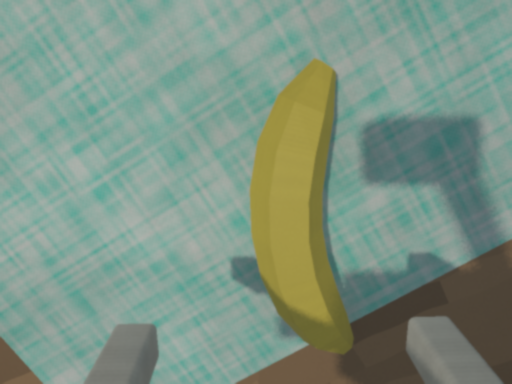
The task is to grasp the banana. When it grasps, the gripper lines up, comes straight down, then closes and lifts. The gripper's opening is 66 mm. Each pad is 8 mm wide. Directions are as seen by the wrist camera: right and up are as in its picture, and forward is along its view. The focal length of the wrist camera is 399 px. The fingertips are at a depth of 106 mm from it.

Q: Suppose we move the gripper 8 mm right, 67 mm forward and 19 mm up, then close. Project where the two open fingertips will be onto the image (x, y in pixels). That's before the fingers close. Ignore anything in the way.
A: (214, 239) and (366, 235)

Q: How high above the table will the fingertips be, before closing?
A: 9 mm

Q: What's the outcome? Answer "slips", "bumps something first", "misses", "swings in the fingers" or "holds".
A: holds

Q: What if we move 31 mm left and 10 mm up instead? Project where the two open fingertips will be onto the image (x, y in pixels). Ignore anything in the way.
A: (41, 302) and (290, 296)

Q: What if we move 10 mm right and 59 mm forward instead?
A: (217, 287) and (376, 283)
